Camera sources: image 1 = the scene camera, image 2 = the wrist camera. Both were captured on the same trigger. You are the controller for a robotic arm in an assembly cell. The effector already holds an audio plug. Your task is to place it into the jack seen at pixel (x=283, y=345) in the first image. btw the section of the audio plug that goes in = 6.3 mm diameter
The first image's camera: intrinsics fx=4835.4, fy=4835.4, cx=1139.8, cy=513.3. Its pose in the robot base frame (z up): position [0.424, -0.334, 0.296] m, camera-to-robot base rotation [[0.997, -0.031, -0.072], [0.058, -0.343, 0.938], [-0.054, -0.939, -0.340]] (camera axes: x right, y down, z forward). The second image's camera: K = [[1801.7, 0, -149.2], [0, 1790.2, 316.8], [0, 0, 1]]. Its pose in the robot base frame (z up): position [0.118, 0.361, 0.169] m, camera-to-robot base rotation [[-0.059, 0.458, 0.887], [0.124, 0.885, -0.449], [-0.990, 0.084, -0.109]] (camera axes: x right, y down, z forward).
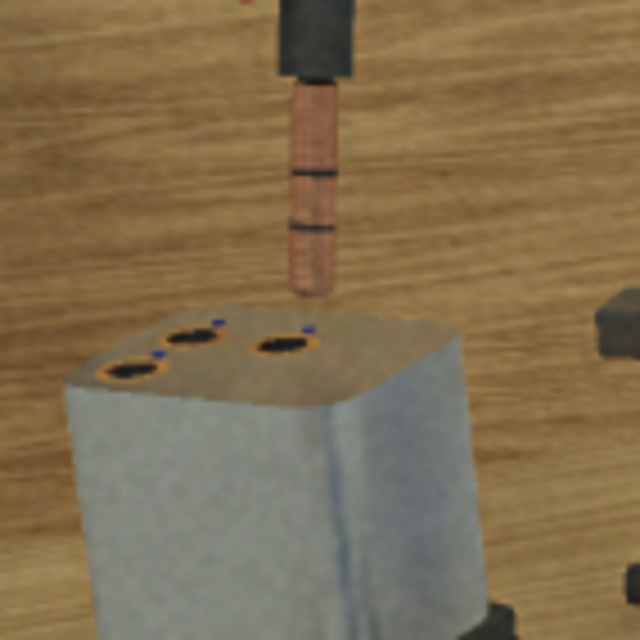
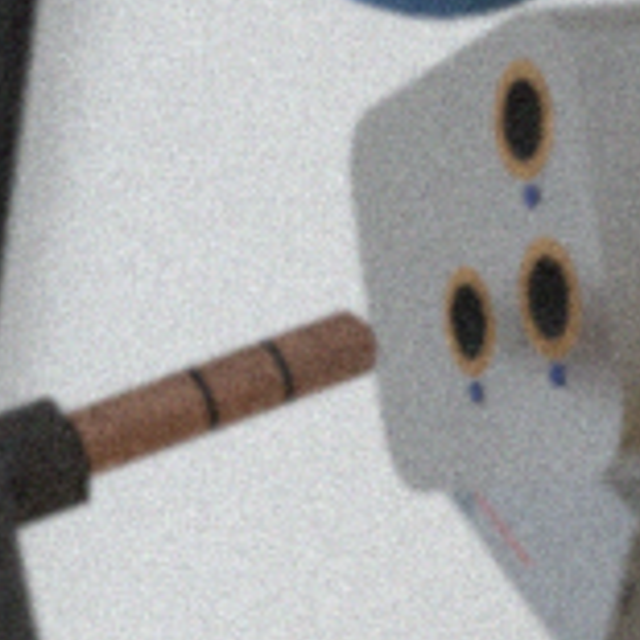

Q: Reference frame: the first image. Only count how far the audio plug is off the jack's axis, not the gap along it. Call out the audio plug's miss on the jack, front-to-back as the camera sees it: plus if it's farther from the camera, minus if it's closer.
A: -2.8 mm

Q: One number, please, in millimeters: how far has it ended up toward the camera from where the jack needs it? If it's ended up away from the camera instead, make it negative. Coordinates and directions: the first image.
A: +2.8 mm

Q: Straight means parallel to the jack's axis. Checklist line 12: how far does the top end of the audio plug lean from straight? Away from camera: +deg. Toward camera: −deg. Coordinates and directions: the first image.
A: 13°

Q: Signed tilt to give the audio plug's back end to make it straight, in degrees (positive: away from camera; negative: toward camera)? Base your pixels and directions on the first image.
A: -13°

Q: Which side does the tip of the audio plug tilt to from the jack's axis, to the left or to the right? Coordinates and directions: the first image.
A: Left

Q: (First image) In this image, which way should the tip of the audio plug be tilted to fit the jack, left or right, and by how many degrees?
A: Right, 8 degrees
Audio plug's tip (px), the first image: (311, 295)
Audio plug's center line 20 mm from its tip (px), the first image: (314, 150)
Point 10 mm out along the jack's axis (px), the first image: (275, 276)
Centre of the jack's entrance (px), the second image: (468, 321)
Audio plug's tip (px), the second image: (365, 338)
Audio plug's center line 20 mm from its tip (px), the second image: (167, 412)
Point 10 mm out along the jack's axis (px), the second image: (361, 330)
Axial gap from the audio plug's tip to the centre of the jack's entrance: 7.5 mm
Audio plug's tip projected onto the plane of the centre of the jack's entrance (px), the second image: (443, 331)
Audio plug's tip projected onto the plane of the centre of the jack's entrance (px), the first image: (317, 347)
